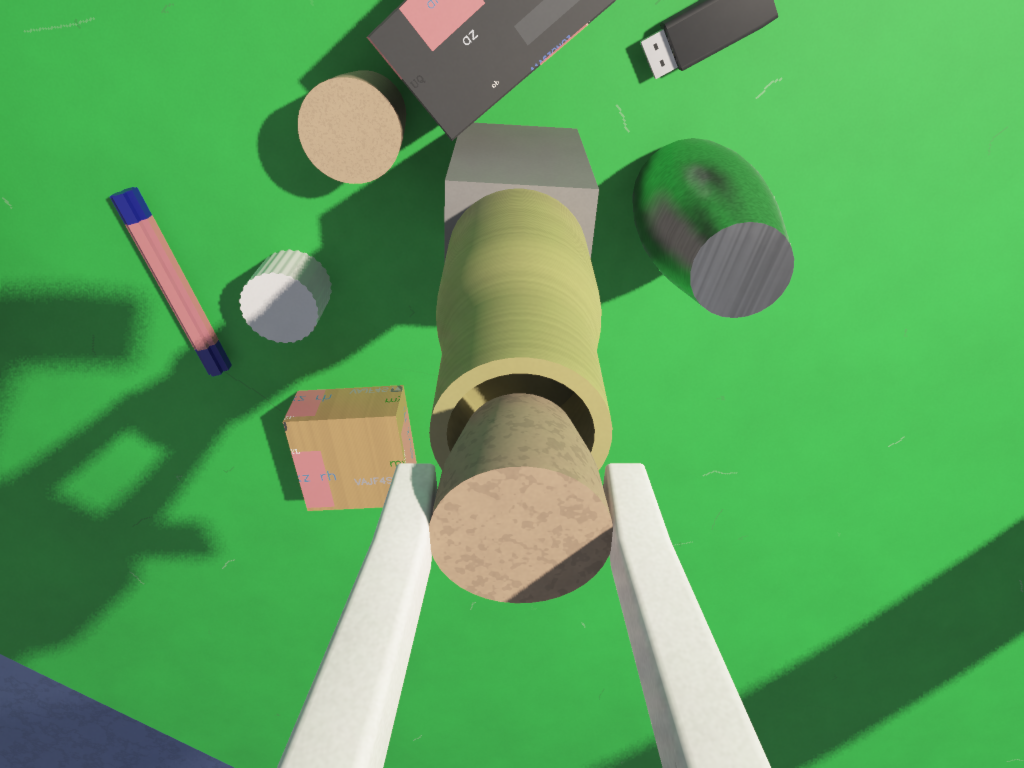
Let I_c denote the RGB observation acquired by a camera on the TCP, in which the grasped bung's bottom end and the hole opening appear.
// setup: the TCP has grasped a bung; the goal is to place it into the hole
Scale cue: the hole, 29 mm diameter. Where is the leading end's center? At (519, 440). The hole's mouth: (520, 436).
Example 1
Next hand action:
It's lined up and straight, so slide it straight in.
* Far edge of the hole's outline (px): (521, 493)
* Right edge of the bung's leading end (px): (574, 439)
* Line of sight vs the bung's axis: 36.2 degrees
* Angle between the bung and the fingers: 9.9 degrees
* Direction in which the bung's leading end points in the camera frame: [0.00, -0.53, 0.85]
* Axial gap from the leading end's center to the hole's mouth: 1 mm
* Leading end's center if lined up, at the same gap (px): (520, 440)
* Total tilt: 0.1 degrees
